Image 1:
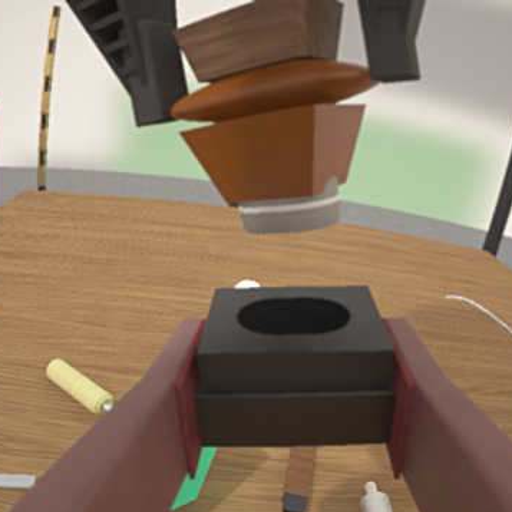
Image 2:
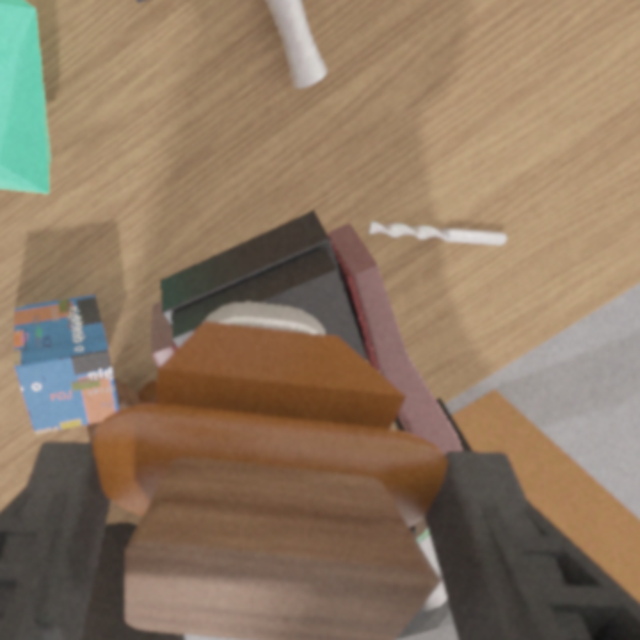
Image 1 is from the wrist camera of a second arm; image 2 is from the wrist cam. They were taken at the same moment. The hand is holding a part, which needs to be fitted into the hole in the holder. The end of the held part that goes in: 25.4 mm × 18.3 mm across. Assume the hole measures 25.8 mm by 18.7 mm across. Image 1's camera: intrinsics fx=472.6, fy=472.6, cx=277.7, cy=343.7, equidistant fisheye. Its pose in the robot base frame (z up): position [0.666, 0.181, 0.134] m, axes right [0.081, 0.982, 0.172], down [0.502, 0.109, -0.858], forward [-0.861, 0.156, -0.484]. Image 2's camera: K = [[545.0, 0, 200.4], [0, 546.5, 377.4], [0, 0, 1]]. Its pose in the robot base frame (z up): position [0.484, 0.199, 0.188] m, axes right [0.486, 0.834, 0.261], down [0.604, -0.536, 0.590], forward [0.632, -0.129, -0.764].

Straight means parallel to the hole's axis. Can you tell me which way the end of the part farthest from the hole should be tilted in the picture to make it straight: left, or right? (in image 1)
Right
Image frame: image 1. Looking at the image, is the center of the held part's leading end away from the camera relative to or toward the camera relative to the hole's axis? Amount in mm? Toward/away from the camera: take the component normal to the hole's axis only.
19 mm away
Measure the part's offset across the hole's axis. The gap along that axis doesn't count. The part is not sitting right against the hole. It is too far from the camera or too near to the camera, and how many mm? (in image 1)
Too far from the camera, by 19 mm.
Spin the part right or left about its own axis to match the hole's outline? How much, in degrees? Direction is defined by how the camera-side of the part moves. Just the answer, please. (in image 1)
30.1 degrees right
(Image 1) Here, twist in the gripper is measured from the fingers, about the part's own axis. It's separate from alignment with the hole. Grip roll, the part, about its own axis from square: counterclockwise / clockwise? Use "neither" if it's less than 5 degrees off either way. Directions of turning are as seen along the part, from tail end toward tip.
Clockwise
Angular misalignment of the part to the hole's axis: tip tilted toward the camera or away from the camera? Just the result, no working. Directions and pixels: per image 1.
Toward
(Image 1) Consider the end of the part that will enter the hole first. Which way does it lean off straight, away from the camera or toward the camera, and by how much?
Toward the camera, 4.5°
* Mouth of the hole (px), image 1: (293, 314)
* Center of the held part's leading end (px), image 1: (292, 224)
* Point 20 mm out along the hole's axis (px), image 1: (293, 228)
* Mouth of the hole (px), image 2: (275, 353)
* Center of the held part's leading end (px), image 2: (261, 341)
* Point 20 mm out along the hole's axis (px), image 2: (293, 414)
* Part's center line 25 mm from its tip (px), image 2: (264, 436)
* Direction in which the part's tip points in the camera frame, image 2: [0.06, -0.67, 0.74]
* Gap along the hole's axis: 15 mm
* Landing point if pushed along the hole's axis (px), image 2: (248, 296)
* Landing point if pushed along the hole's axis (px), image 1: (292, 282)
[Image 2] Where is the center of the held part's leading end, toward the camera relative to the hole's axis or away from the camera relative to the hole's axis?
Toward
